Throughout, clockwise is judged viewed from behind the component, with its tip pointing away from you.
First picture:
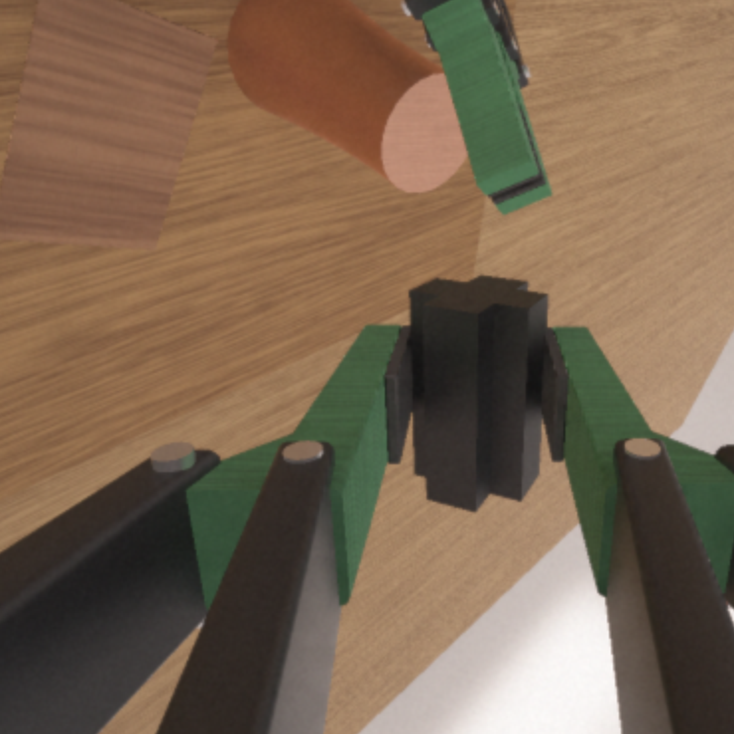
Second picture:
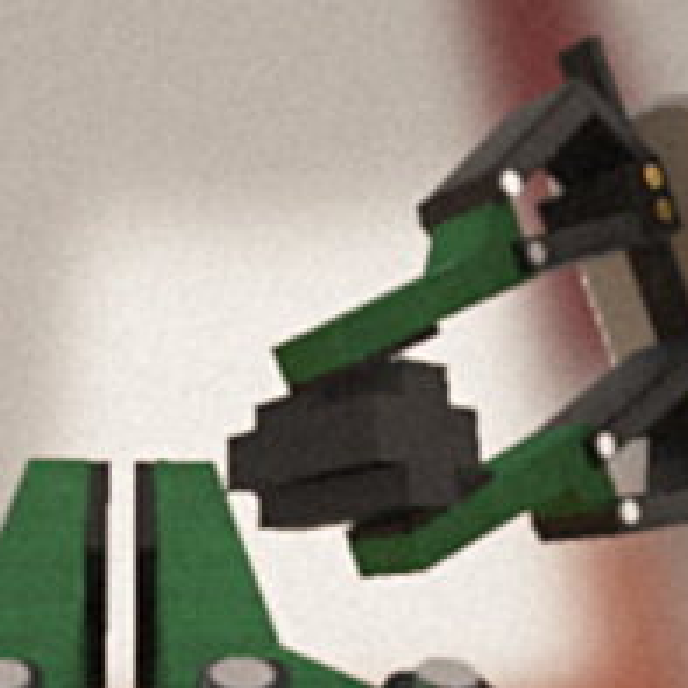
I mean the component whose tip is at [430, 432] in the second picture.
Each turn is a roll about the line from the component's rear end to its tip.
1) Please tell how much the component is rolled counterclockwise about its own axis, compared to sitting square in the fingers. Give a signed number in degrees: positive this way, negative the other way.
25
